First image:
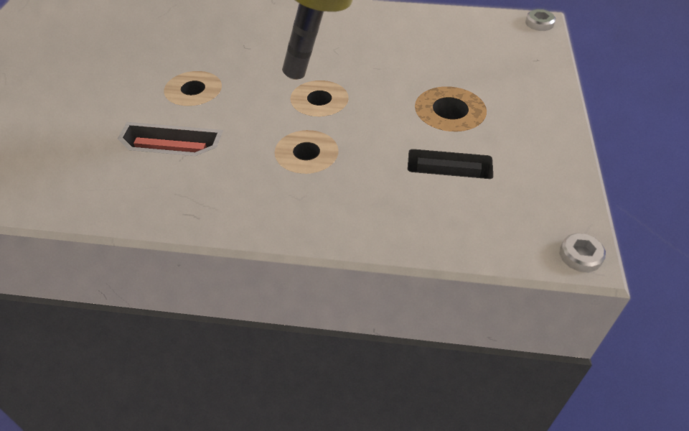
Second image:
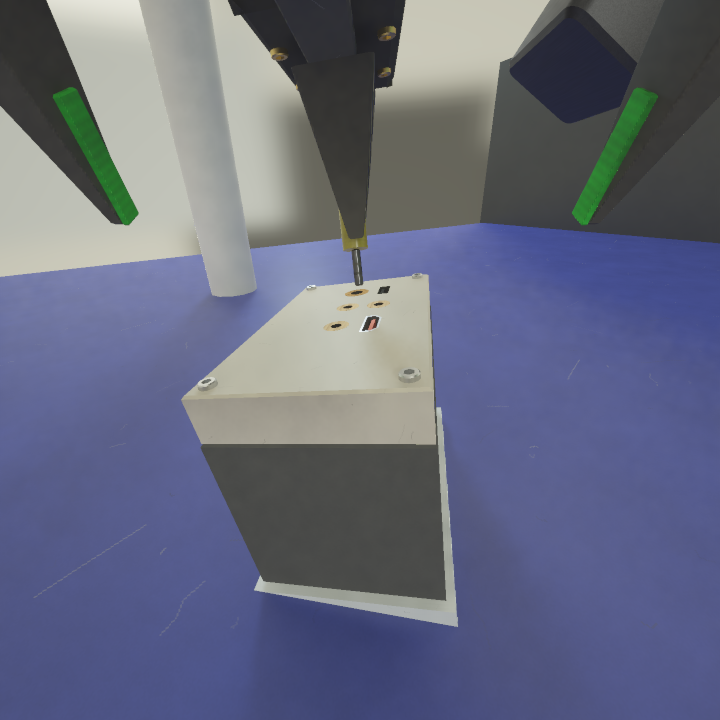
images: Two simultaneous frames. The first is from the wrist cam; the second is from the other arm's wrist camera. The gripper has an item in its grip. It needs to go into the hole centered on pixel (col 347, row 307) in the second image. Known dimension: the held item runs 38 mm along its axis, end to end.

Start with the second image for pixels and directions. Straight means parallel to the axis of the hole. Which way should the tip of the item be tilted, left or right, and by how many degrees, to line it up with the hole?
Right, 3 degrees
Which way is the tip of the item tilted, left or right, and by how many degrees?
Left, 3 degrees
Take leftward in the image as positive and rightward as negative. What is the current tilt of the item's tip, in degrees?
3°
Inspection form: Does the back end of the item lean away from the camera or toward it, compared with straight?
The back end leans 16° away from the camera.
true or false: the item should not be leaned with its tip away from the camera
false
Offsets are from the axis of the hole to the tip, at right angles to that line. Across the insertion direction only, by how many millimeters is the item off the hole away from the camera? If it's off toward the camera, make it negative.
-4.2 mm
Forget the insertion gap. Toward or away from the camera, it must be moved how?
Away from the camera
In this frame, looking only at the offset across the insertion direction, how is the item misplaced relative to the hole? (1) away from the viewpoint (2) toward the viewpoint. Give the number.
2
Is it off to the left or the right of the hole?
right
